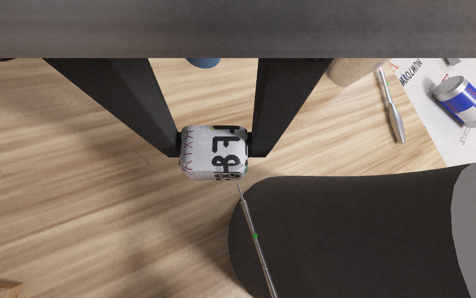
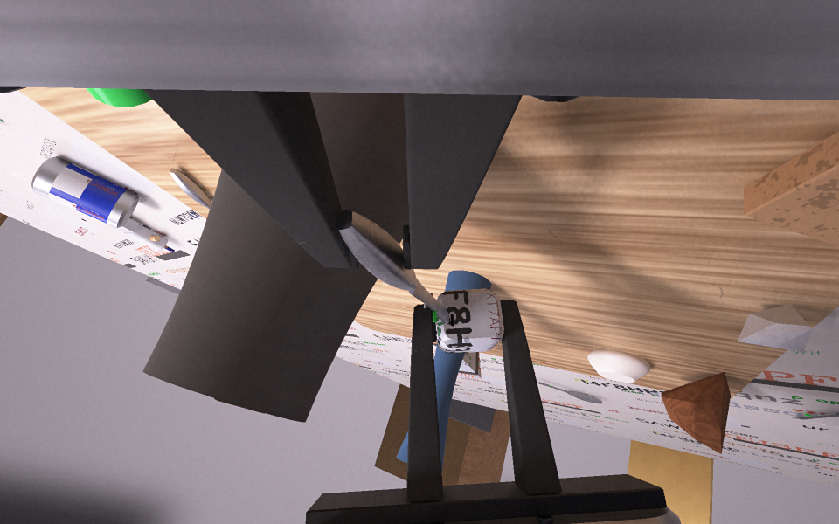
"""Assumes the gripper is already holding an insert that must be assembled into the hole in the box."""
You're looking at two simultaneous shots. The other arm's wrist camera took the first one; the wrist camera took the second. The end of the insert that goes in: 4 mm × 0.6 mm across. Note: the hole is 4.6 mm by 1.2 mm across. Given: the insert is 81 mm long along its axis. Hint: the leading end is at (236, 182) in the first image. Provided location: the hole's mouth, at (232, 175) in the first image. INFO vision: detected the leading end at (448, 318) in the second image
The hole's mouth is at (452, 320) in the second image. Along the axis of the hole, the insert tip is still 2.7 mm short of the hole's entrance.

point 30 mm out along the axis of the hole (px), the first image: (231, 264)
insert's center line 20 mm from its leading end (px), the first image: (255, 237)
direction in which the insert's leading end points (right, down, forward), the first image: [-0.32, -0.90, 0.29]
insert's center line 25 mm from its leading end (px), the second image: (428, 299)
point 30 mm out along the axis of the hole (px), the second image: (460, 294)
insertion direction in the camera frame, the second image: [-0.01, 0.39, 0.92]
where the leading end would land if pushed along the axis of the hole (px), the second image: (448, 320)
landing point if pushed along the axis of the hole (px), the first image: (236, 175)
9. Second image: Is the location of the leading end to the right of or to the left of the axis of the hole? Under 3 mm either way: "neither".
neither
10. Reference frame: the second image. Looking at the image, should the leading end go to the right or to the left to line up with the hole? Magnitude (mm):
1 mm right
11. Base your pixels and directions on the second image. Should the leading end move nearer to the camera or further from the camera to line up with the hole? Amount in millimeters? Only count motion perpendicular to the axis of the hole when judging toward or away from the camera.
1 mm further
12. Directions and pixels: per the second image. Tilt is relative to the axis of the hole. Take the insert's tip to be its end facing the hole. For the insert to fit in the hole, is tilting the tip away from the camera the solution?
No
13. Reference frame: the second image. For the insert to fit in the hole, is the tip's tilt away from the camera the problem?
Yes
